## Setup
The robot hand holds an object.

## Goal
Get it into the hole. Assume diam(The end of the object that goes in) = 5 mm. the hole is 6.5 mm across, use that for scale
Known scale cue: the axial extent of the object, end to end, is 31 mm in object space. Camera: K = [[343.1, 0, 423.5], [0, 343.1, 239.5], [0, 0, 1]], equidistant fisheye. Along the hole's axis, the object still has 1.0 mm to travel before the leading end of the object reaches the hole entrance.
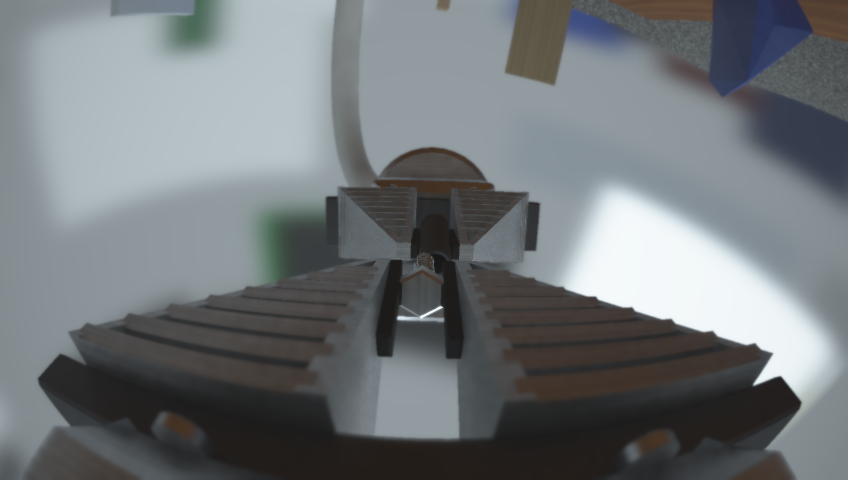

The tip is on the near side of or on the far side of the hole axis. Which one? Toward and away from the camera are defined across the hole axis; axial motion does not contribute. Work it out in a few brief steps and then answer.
Tip at [424, 261], hole at [435, 264]
Gap along the axis ≈ 1.0 mm
Pushed straight in, it lands at [424, 259]
Its miss has a component of 4.6 px to the near side
Scale that way ≈ 3.17 px/mm
Offset = 4.6 / 3.17 = 1.5 mm
So: Near side
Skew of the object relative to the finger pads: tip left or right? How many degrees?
Right, 1 degree
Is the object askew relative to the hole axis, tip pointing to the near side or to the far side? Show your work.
If it were straight, the object would be seen about 33° from end-on
It's seen about 11° from end-on
Its rear end leans 33 - 11 = 22° to the near side, so its tip points to the far side
So: Far side
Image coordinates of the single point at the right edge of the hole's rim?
[447, 264]
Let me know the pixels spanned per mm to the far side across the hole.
3.1
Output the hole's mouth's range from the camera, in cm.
9.2 cm
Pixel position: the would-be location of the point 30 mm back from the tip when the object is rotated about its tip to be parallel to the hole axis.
[421, 345]
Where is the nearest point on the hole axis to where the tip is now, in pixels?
[435, 266]
